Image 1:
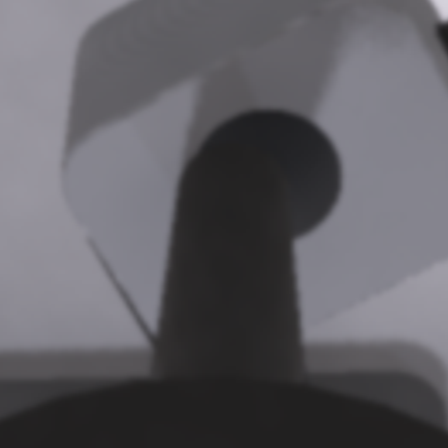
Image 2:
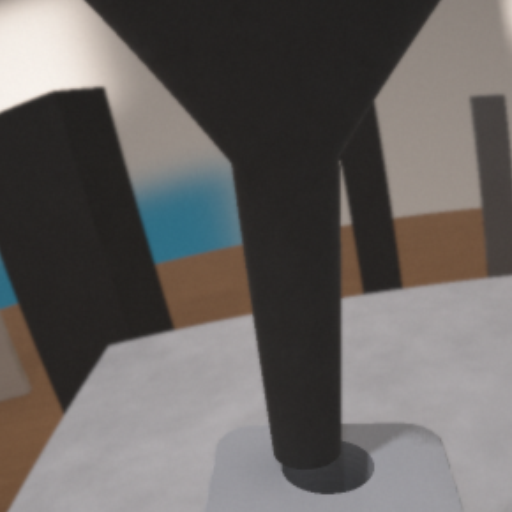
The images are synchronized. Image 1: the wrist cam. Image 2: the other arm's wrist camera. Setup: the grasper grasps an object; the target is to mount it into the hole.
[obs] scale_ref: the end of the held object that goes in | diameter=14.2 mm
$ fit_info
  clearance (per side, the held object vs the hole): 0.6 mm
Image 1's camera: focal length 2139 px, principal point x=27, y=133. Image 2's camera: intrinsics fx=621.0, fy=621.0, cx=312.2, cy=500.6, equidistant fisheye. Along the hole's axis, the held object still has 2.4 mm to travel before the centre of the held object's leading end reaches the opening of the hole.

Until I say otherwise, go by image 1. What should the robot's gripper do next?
Move the object 3.6 mm to the right. Then slide it straight in.
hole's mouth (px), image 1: x=266, y=177
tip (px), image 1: x=232, y=192
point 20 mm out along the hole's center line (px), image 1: x=274, y=266
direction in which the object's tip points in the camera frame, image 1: [0.10, -0.43, 0.90]
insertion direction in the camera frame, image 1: [0.07, -0.40, 0.92]
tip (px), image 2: x=307, y=449
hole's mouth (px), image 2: x=328, y=465
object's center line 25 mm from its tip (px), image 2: x=296, y=307
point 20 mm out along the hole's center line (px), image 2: x=328, y=356
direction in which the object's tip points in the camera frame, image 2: [0.06, 0.76, 0.64]
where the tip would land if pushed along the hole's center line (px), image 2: x=307, y=460
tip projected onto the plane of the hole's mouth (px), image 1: x=232, y=182

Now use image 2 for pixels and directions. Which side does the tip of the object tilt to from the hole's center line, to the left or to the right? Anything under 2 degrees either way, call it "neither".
right

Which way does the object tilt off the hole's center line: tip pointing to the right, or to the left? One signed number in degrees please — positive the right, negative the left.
3
